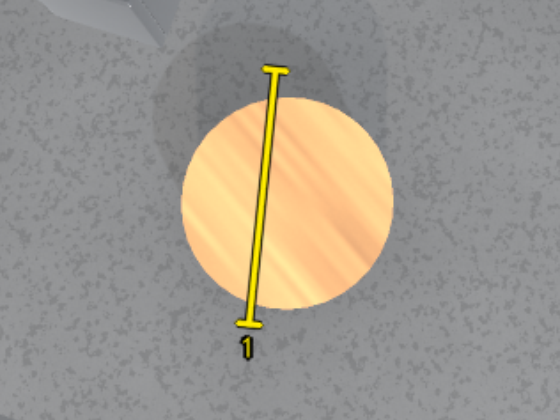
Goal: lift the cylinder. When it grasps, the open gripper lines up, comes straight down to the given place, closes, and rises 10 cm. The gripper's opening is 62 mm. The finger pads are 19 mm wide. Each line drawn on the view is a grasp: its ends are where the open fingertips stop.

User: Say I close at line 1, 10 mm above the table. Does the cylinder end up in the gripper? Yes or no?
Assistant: Yes
